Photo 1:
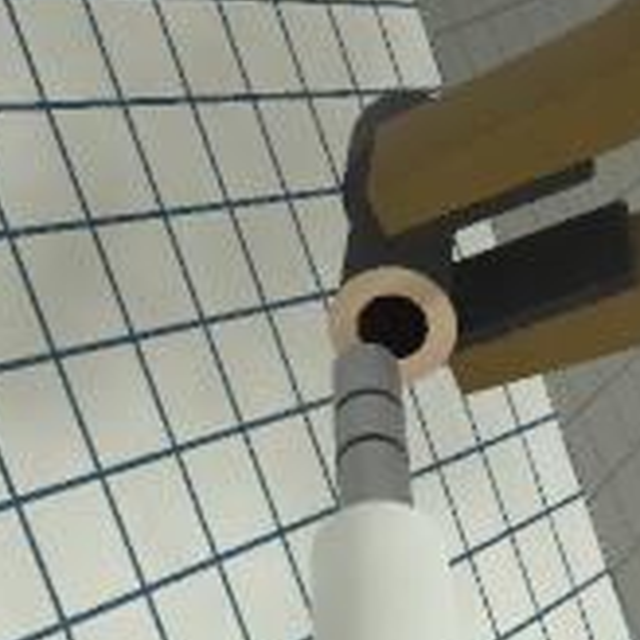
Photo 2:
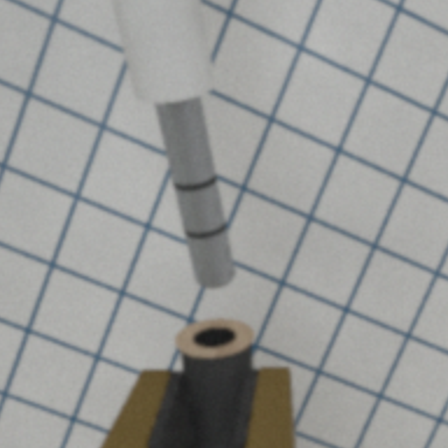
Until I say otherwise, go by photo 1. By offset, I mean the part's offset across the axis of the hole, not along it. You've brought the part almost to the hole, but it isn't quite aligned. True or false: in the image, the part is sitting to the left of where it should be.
True
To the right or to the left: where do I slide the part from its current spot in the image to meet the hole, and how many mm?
To the right, 2.1 mm
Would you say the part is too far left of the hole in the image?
Yes
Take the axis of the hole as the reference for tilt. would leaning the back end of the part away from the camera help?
no
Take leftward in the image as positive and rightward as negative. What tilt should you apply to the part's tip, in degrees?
-5°
